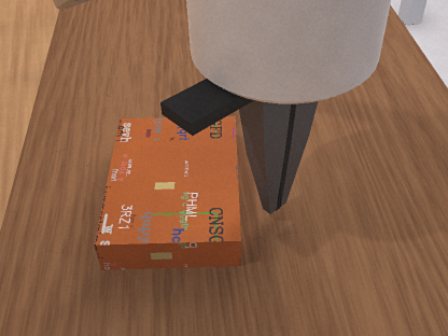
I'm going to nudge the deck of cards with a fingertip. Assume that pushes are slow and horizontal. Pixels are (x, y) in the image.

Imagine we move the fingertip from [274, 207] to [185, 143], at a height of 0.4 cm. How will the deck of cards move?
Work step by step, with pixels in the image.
In the image, it goes mostly left.
The center of mass is at [174, 185]. Projected to the push's height, it's at [175, 191].
The push's line passes above the center of mass.
Pushing left, above the center of mass, turns it counterclockwise.
Answer: It slides, and turns counterclockwise by about 30° (seen from above).
